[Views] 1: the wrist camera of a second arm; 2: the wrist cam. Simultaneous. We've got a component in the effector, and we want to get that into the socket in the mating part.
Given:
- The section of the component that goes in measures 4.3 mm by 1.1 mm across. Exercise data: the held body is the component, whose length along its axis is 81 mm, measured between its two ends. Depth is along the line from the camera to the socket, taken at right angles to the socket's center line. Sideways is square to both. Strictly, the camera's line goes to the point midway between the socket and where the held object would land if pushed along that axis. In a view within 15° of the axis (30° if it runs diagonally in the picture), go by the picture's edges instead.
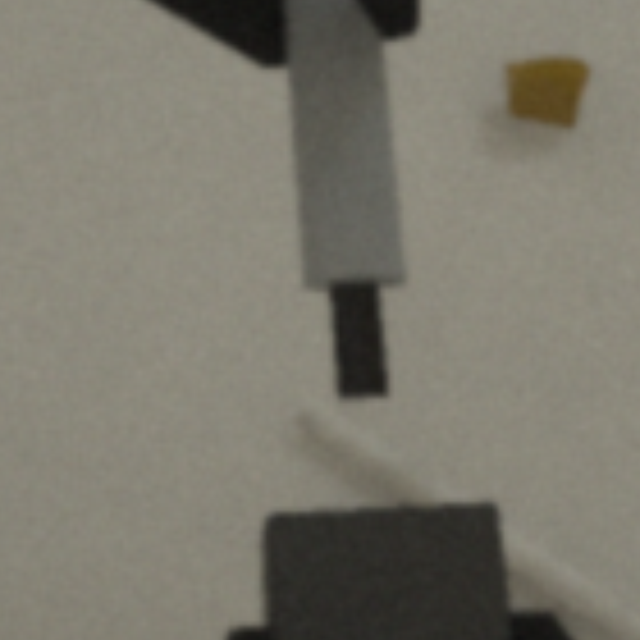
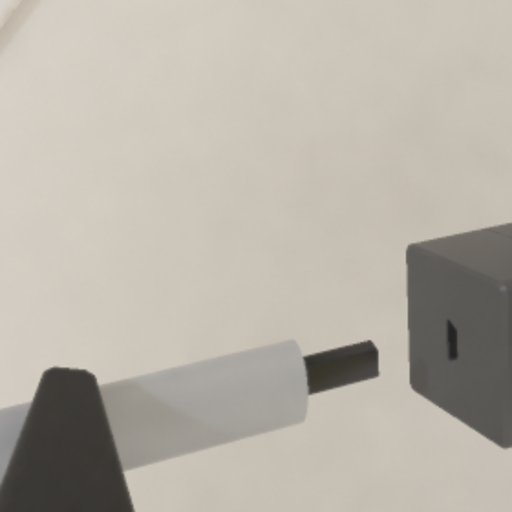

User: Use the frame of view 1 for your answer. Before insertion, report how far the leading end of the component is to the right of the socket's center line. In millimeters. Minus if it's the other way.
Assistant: +0.1

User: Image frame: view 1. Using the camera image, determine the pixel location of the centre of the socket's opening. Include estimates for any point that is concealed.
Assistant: (373, 521)

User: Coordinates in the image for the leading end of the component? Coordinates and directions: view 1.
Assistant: (364, 397)

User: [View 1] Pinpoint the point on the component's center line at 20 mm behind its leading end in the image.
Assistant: (345, 165)

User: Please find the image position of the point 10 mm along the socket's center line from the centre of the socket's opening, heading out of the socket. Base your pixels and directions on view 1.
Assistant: (363, 393)

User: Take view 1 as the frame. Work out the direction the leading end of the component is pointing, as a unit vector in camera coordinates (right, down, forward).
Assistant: [0.06, 0.89, -0.44]

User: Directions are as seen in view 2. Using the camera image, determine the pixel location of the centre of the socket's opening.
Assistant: (451, 341)

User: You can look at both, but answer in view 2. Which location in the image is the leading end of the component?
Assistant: (375, 361)

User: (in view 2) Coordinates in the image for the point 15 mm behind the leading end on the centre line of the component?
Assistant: (246, 394)

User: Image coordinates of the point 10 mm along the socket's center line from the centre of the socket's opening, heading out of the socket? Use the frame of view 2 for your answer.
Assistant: (372, 362)

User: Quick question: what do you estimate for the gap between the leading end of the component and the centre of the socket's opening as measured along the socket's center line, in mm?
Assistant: 9.6 mm

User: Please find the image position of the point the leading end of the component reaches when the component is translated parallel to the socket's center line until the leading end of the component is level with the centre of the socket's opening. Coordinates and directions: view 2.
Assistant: (452, 341)

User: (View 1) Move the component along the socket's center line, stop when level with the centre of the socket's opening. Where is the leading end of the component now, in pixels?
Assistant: (374, 521)
